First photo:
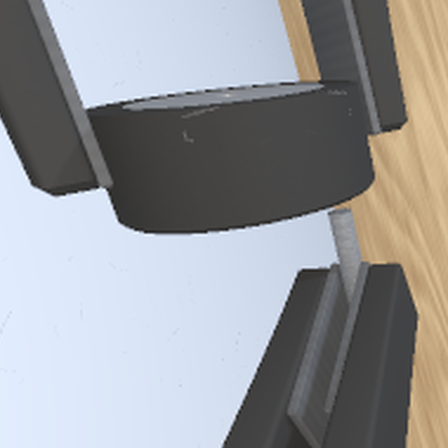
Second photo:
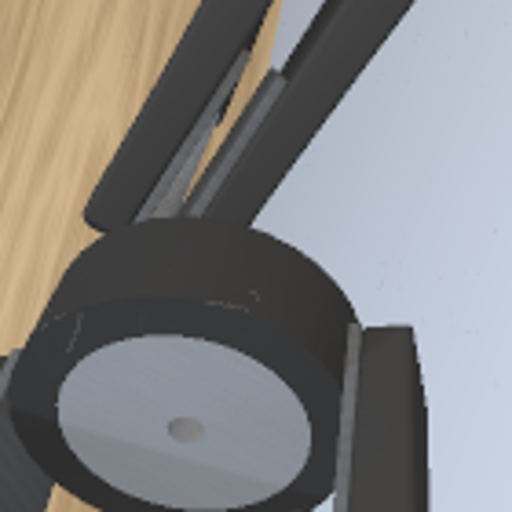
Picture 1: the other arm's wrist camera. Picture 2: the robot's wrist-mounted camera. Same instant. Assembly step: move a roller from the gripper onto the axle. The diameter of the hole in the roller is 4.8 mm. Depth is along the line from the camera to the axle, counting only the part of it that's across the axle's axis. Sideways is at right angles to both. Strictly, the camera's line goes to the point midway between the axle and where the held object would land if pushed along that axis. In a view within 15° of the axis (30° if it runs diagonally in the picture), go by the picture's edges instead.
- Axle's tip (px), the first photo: (339, 211)
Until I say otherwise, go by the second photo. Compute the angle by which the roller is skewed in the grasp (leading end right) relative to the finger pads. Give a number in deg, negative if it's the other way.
0
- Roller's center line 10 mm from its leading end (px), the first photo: (241, 141)
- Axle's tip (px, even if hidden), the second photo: (123, 300)
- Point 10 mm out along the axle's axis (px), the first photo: (328, 160)
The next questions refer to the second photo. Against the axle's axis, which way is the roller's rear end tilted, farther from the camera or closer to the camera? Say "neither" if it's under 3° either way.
neither
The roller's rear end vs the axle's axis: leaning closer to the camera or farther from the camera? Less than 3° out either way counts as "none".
none
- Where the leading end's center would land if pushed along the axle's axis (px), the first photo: (264, 224)
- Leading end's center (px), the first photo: (256, 196)
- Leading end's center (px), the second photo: (213, 342)
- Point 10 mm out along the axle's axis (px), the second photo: (103, 344)
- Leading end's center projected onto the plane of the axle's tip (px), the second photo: (220, 319)
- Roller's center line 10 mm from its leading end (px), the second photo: (199, 389)
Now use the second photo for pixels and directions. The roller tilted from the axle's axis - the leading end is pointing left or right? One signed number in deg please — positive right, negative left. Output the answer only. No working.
0
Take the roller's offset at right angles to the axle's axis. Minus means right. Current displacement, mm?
-13 mm
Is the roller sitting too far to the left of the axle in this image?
No
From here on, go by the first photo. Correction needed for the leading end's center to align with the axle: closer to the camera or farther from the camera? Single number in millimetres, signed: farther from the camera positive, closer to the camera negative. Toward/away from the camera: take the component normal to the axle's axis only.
0
